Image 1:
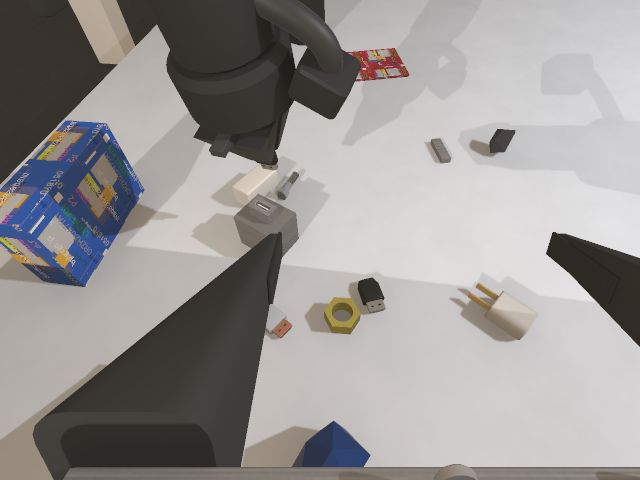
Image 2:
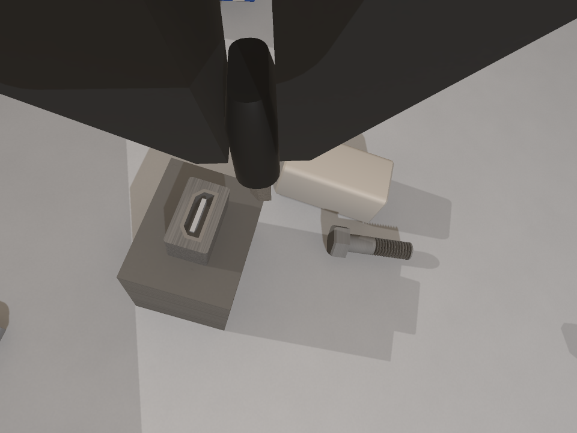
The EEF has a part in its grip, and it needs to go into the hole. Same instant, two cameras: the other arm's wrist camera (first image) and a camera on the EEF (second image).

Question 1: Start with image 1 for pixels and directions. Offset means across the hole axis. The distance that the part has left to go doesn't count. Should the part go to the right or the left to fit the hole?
It should go to the left.

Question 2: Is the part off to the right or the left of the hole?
It's off to the right.

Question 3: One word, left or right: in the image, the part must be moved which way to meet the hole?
left

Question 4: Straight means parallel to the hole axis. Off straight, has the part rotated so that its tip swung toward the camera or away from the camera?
Away from the camera

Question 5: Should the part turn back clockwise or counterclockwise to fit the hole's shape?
clockwise

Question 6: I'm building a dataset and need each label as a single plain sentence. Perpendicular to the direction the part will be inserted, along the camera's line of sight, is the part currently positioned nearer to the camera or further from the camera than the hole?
It is positioned further from the camera.

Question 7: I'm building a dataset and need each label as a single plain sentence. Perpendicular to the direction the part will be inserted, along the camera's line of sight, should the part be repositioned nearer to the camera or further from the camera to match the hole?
It should be repositioned nearer to the camera.

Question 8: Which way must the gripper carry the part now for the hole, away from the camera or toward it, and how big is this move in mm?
Toward the camera, 9.7 mm.

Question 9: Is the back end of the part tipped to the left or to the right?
left

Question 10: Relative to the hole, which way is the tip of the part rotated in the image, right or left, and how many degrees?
Right, 7.4 degrees
